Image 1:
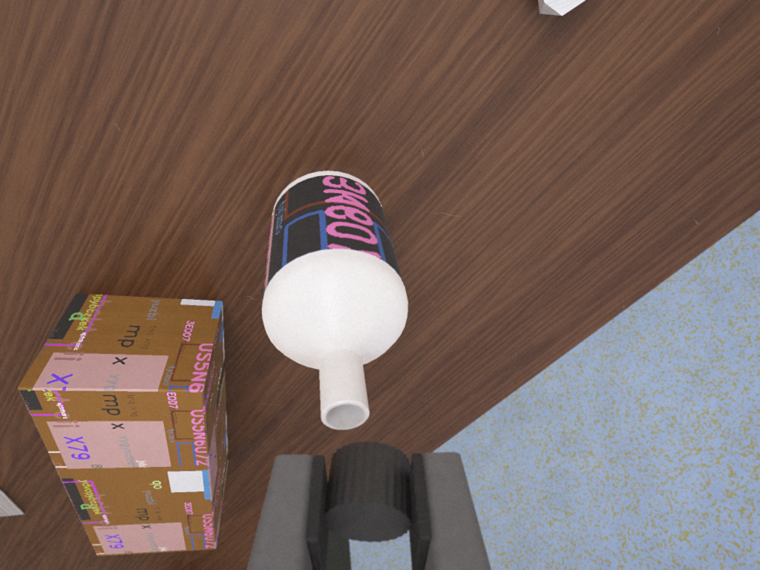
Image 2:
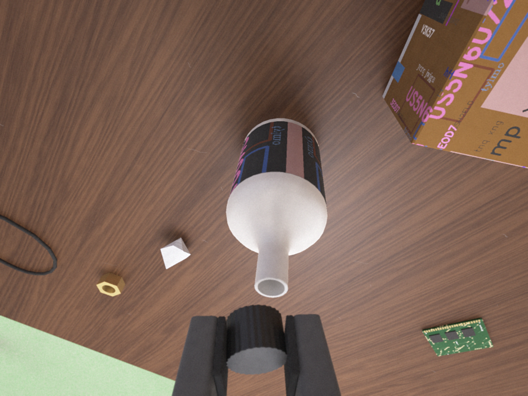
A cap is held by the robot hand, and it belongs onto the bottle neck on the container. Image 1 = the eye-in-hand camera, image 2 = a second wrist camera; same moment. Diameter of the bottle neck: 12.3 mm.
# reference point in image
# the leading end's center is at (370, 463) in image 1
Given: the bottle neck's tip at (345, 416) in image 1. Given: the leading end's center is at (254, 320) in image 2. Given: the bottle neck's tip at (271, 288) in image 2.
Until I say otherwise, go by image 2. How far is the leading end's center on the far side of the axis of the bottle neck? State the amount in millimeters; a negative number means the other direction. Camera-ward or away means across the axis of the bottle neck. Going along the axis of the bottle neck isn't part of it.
0
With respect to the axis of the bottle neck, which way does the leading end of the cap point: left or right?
Left
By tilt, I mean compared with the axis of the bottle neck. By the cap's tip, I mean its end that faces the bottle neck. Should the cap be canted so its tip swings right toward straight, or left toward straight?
Right
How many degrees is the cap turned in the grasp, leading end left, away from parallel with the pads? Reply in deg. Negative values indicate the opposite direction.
4
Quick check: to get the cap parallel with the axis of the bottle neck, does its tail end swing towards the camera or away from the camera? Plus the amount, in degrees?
0°
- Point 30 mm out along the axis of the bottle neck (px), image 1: (356, 543)
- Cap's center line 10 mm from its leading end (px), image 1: (367, 507)
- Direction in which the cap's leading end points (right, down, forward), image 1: [0.05, -0.61, 0.79]
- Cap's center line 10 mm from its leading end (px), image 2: (256, 350)
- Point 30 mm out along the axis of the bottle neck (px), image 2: (265, 376)
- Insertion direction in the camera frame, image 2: [0.09, -0.62, 0.78]
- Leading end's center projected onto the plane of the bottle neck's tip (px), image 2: (257, 286)
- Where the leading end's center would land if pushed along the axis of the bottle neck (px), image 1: (364, 415)
